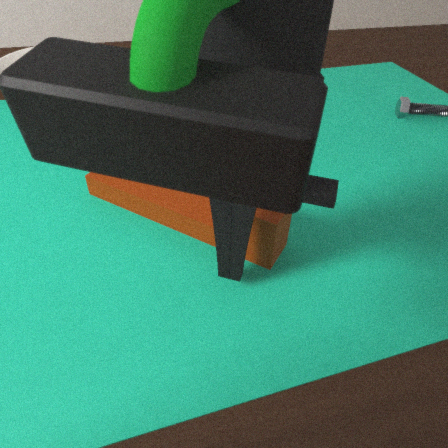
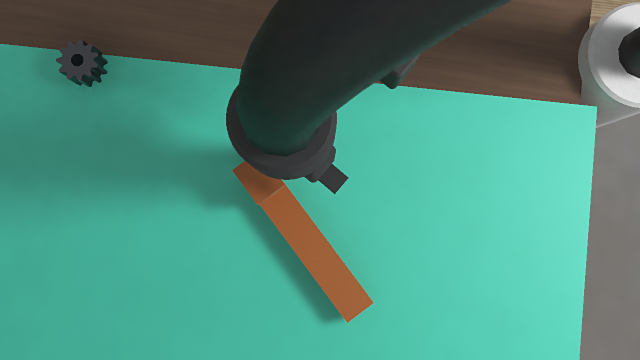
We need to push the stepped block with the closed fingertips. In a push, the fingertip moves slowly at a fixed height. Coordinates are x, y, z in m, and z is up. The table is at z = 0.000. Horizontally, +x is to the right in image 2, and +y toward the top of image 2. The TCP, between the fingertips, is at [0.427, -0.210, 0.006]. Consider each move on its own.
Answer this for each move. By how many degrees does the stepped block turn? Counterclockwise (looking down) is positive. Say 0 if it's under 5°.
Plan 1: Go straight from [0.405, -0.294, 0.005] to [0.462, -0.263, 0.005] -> 36
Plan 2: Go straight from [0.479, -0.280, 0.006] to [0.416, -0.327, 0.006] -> -41
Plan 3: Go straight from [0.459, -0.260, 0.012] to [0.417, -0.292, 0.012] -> -31
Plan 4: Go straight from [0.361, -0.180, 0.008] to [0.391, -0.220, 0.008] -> 0
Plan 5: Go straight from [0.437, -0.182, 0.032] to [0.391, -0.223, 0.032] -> 11
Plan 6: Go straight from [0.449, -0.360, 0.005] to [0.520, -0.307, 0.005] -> 32
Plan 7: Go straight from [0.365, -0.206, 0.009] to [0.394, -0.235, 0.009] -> 0
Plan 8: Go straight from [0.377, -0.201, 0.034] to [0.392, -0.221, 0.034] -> 0
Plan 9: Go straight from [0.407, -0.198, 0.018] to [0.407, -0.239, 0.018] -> 11
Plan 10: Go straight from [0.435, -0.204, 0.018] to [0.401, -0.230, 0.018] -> 10
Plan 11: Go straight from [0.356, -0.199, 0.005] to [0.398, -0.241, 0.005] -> 0
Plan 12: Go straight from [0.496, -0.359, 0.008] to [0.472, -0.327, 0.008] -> 0
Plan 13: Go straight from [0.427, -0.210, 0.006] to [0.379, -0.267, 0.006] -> 37
